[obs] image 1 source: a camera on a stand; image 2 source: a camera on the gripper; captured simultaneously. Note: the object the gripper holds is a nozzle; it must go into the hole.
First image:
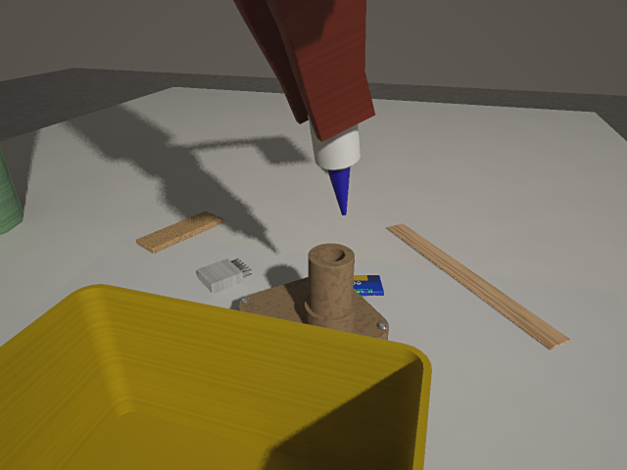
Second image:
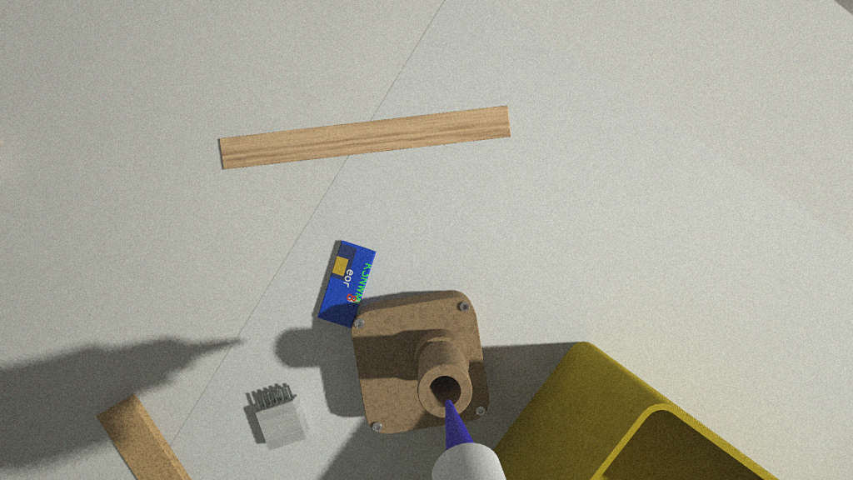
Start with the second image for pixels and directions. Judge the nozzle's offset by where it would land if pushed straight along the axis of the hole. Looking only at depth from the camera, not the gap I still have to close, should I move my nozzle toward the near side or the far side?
Toward the far side.

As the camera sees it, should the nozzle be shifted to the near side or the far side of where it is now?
the far side

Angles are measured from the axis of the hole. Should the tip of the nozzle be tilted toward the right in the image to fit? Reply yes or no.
yes

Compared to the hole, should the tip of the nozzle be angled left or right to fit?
Right.

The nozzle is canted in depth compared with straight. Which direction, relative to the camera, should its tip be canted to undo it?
Away from the camera

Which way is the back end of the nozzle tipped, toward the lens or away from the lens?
Away from the lens

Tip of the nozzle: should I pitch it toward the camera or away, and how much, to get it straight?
Away, 11°

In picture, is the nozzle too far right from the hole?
Yes

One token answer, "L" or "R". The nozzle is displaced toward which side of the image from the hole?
R
